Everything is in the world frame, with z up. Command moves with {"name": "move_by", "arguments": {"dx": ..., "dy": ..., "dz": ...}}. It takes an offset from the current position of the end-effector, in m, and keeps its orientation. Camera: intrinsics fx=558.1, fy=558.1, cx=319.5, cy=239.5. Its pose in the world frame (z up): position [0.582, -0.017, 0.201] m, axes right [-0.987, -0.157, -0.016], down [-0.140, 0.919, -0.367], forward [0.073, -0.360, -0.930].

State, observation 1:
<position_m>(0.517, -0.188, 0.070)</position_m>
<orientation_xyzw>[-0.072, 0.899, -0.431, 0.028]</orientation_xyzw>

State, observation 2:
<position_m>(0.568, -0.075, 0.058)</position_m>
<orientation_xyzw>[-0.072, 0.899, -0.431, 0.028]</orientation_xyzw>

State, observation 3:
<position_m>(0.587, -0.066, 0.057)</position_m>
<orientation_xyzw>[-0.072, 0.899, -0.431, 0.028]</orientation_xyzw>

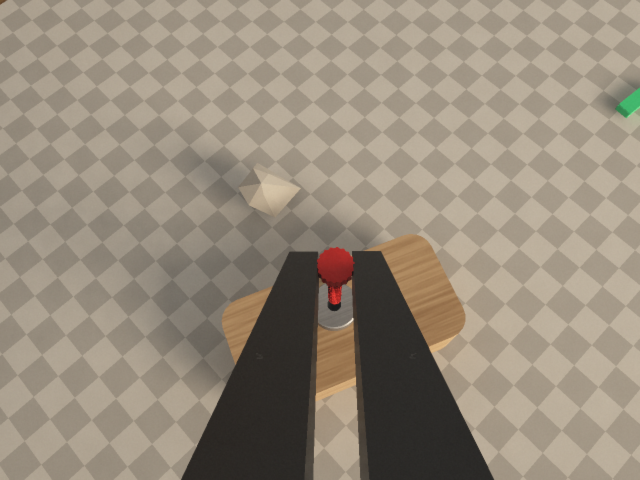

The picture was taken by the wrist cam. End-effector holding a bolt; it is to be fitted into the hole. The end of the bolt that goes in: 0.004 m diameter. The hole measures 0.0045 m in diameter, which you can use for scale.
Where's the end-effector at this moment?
(0.587, -0.066, 0.057)
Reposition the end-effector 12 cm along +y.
{"name": "move_by", "arguments": {"dx": 0.000, "dy": 0.120, "dz": 0.000}}
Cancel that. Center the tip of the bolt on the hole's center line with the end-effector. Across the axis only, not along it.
{"name": "move_by", "arguments": {"dx": 0.000, "dy": -0.001, "dz": 0.000}}
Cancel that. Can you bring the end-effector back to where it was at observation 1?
{"name": "move_by", "arguments": {"dx": -0.070, "dy": -0.122, "dz": 0.013}}
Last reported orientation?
[-0.072, 0.899, -0.431, 0.028]
